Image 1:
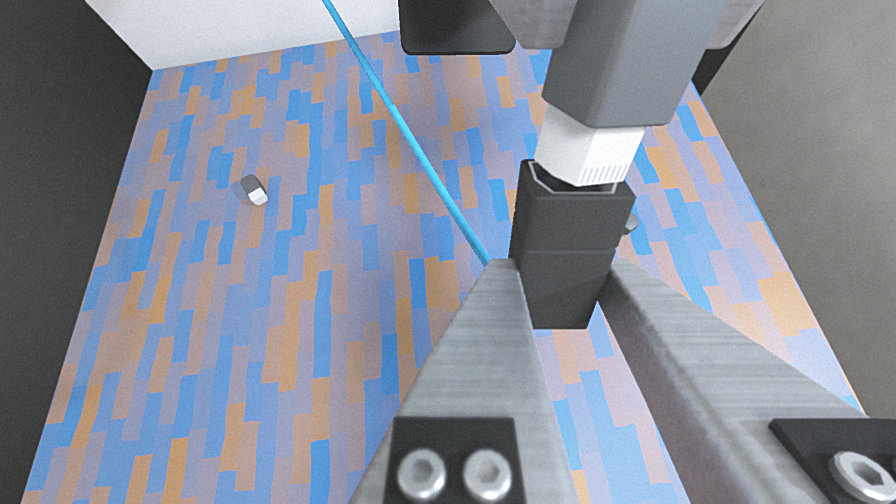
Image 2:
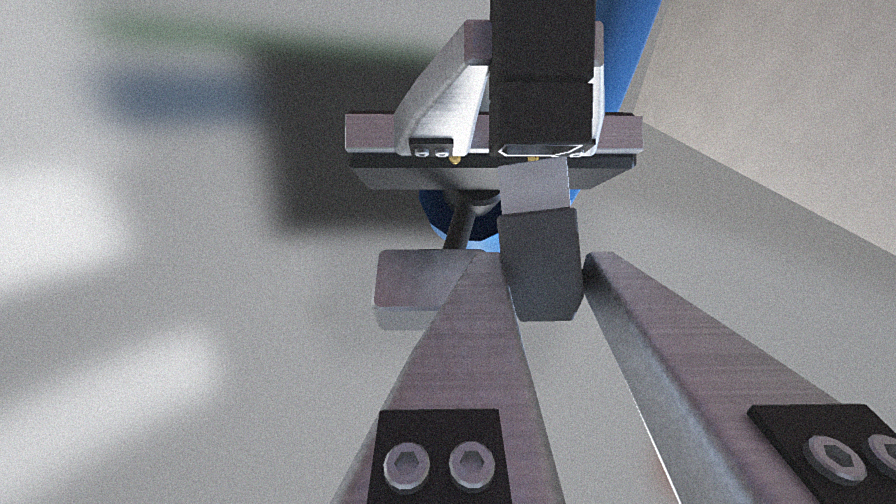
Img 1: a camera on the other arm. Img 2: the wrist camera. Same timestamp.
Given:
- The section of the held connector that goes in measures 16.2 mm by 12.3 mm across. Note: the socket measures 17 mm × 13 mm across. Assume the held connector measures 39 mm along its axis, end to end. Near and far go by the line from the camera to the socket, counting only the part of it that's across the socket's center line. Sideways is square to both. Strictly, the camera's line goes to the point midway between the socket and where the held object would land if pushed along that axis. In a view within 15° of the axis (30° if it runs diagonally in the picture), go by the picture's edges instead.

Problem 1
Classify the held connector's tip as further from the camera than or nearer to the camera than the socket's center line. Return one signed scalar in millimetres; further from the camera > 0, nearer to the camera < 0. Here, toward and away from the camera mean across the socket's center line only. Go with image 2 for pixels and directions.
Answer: 2.6
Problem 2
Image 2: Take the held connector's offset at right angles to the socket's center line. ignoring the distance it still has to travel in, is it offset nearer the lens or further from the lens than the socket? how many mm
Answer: further from the lens, 2.6 mm
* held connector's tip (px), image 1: (581, 170)
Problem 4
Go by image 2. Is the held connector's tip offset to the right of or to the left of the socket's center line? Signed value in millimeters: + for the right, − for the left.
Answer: -0.6
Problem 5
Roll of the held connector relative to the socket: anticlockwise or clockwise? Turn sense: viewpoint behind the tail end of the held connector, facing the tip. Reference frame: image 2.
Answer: anticlockwise
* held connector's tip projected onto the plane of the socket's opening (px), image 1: (578, 182)
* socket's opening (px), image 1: (574, 176)
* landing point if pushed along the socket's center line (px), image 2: (533, 152)
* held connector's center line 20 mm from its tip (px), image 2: (540, 242)
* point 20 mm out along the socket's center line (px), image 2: (534, 231)
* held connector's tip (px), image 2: (533, 164)
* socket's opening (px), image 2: (536, 150)
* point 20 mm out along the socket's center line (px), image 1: (597, 80)
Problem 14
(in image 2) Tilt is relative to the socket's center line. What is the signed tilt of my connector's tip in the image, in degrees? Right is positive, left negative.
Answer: -6°
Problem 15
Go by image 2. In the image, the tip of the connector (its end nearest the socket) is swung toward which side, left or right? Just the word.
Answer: left
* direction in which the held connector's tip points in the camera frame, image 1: [-0.10, 0.77, 0.63]
